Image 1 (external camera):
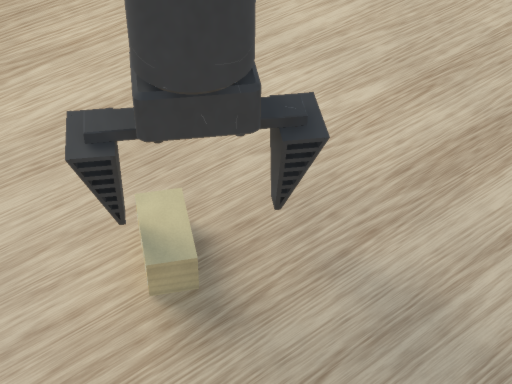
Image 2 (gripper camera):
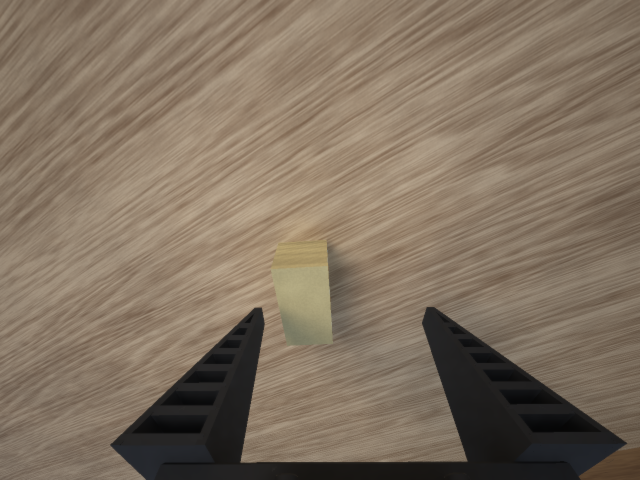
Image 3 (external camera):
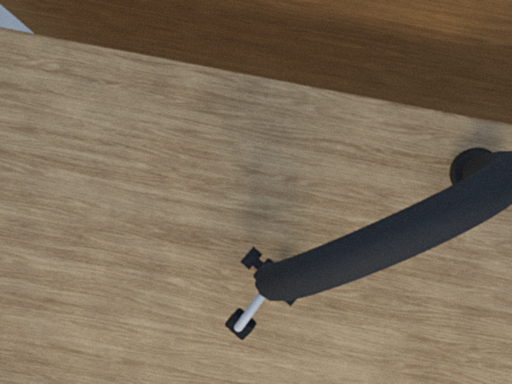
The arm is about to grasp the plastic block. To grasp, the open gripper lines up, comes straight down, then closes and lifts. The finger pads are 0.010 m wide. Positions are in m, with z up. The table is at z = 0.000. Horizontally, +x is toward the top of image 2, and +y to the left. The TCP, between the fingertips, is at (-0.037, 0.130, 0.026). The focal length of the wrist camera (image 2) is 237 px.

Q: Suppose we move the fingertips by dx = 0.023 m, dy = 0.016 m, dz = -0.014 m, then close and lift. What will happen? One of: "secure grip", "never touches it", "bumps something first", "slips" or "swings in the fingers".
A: secure grip

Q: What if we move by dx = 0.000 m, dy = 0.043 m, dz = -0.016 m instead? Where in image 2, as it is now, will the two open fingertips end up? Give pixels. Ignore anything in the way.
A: (183, 291) and (325, 290)

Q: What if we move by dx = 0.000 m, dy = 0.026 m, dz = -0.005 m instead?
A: (208, 307) and (362, 306)

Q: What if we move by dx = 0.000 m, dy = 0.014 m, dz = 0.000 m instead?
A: (232, 315) and (392, 315)

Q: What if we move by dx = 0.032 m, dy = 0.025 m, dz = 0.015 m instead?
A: (162, 280) and (386, 279)
